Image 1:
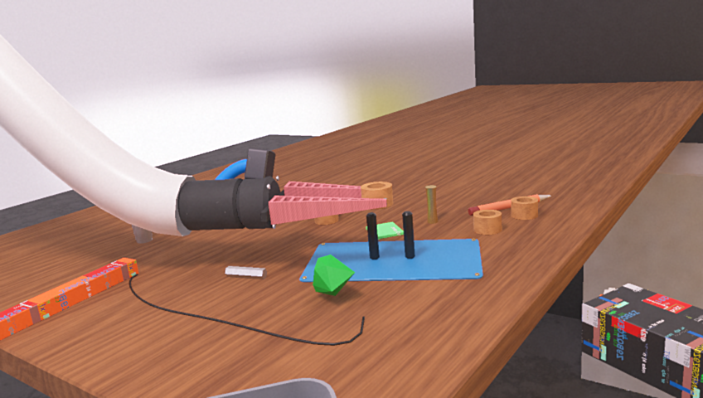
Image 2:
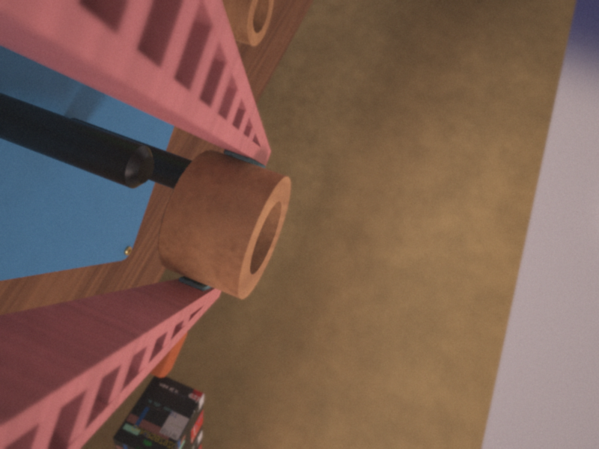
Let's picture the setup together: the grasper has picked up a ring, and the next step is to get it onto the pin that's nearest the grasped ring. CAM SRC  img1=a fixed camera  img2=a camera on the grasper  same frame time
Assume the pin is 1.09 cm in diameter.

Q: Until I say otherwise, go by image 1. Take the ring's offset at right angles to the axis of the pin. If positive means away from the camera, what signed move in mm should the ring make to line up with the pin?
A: +7 mm
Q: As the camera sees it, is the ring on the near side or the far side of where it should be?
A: the near side
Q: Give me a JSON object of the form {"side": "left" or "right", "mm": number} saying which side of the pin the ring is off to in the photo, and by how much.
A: {"side": "right", "mm": 8}
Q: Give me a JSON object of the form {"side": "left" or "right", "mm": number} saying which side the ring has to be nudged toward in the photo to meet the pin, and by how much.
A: {"side": "left", "mm": 8}
